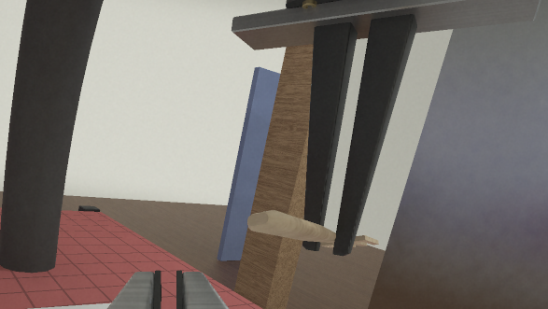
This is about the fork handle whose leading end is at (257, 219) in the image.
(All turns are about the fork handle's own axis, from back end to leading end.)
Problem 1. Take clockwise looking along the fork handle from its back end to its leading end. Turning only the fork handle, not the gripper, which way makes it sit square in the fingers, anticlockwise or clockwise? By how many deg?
18 deg anticlockwise

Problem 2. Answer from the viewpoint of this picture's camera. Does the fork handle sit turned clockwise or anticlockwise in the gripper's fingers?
Anticlockwise

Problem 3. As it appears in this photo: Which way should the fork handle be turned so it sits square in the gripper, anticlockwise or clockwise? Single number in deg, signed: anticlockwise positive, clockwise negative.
-18

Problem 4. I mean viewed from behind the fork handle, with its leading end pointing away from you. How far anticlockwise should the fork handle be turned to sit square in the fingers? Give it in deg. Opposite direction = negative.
18
